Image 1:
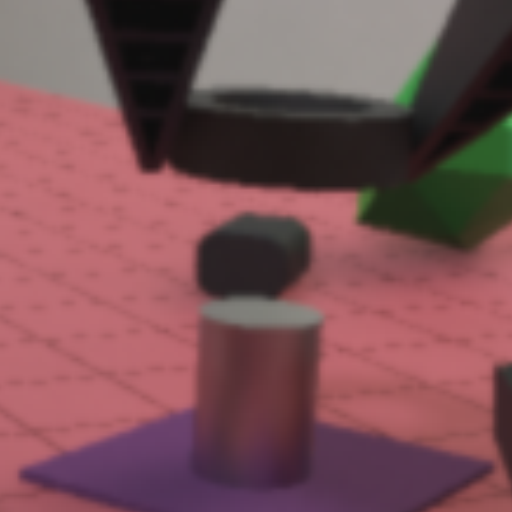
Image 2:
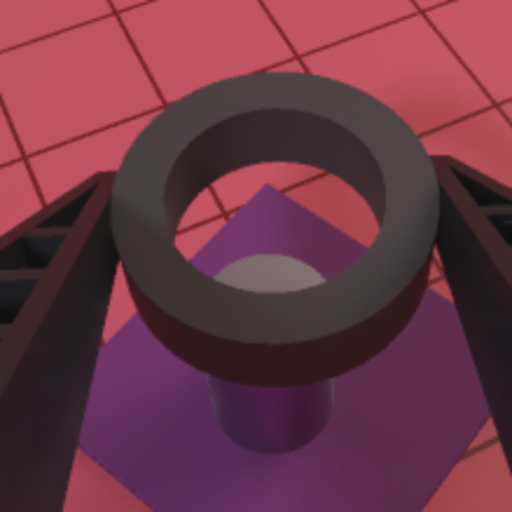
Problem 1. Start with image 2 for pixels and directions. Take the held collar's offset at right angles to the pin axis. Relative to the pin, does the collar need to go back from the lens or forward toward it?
Back from the lens, 4.6 mm.
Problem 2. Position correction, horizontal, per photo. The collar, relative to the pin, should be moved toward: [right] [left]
Left
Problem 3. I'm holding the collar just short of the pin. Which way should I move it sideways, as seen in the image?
Left.
